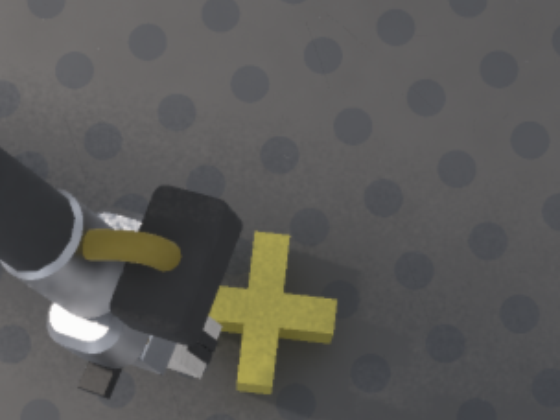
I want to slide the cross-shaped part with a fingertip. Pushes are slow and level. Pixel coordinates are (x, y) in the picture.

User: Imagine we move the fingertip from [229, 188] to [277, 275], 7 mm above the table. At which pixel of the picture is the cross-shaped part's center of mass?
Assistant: [263, 313]

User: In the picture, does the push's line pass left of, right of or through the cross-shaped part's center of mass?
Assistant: Right of it

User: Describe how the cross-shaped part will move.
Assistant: It slides, and turns clockwise by about 25° (seen from above).
